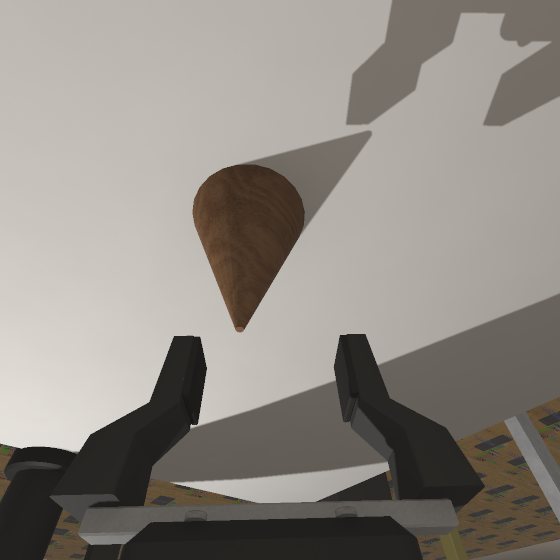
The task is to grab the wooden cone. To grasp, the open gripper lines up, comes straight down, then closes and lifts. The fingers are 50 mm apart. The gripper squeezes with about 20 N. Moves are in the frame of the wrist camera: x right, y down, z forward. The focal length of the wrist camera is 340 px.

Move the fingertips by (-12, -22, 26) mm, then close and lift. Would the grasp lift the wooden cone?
Yes
